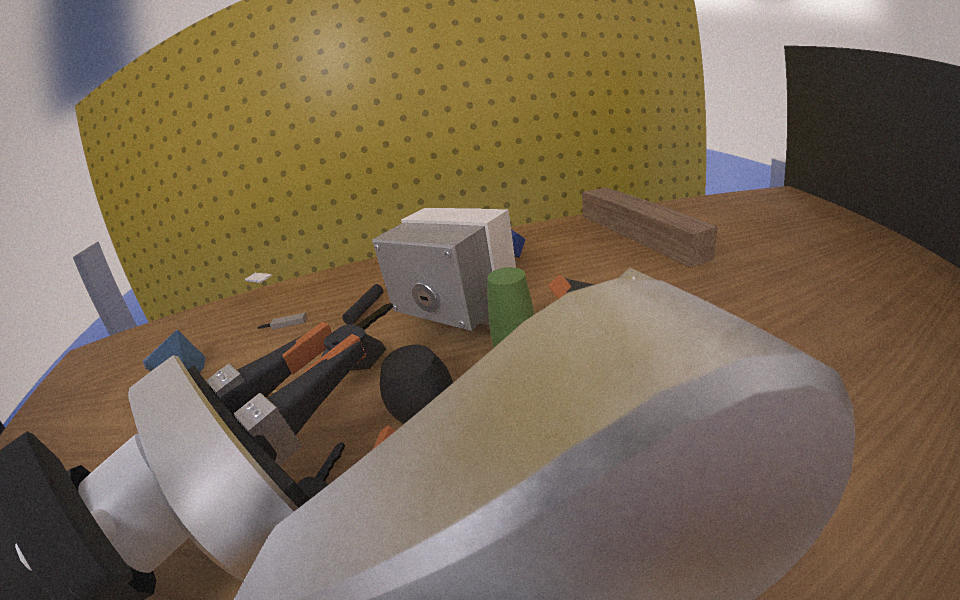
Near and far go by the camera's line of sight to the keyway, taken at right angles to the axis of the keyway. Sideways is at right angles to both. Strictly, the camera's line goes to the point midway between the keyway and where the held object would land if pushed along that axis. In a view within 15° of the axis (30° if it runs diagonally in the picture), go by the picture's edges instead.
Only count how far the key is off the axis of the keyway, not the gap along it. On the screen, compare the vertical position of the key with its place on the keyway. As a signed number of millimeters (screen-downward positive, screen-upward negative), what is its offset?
-9.3 mm

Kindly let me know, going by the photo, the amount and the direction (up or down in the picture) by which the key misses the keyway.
Up, 9.3 mm

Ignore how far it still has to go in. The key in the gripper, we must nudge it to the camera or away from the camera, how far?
Away from the camera, 6.1 mm.
